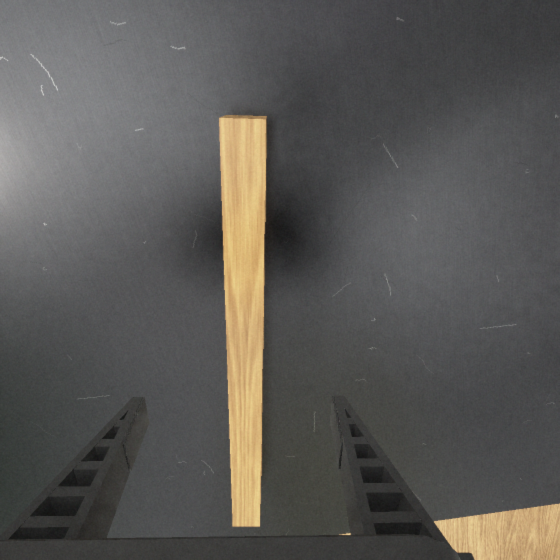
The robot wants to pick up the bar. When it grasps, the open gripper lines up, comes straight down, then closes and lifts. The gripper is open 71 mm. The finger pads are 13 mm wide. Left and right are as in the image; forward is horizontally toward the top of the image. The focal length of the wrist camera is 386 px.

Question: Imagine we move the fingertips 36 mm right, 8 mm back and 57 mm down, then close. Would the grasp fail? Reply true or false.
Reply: true

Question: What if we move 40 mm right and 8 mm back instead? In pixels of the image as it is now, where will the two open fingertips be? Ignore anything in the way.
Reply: (250, 423) and (428, 422)
